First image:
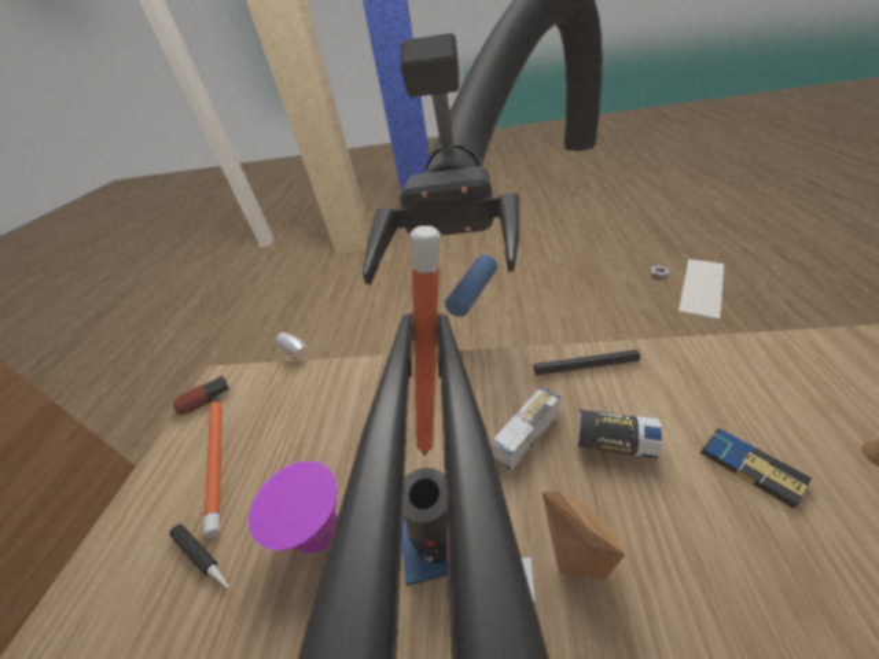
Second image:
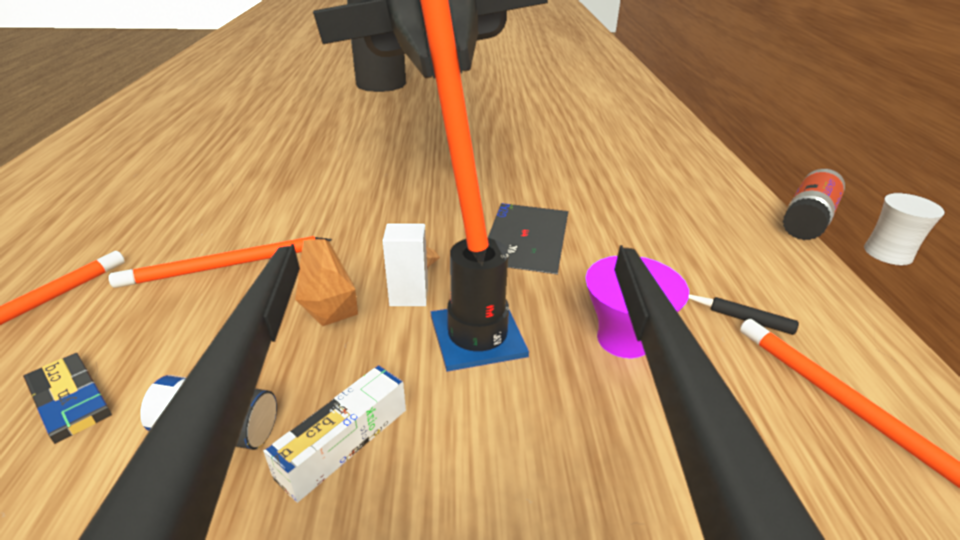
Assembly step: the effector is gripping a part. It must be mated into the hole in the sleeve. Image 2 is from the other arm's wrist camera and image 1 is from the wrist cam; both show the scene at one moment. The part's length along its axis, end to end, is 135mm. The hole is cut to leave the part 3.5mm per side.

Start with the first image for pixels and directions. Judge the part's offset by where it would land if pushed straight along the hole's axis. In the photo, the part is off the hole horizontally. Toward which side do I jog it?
The left side
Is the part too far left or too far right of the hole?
right
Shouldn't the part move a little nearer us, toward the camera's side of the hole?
Yes
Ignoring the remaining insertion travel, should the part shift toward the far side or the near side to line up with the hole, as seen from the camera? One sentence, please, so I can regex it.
It should shift toward the near side.
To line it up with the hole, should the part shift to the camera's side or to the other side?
the camera's side
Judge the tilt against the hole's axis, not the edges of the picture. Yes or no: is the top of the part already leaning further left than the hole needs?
no
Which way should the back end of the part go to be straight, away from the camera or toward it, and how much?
Away from the camera, 3.1 degrees.
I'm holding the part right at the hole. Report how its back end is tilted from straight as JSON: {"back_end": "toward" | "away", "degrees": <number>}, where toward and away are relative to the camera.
{"back_end": "toward", "degrees": 3.1}
